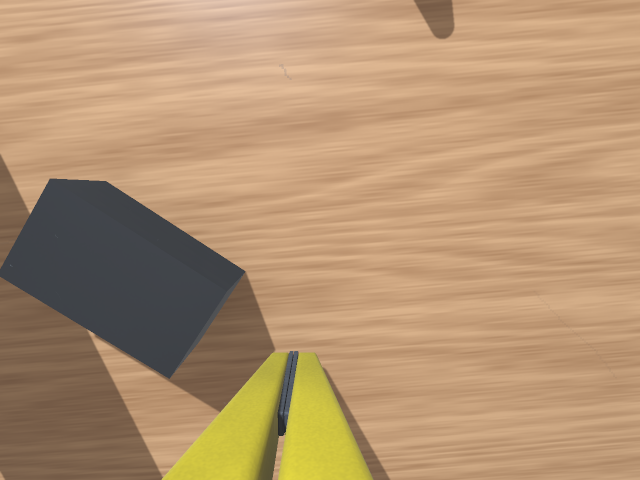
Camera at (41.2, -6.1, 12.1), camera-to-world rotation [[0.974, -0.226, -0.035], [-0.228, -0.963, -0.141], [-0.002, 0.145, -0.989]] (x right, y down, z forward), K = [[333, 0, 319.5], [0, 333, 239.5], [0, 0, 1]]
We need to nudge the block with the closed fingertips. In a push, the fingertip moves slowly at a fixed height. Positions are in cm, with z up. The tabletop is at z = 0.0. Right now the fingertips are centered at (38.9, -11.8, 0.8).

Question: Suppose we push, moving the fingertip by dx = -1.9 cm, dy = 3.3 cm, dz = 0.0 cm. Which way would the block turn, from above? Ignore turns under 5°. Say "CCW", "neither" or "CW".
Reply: CCW
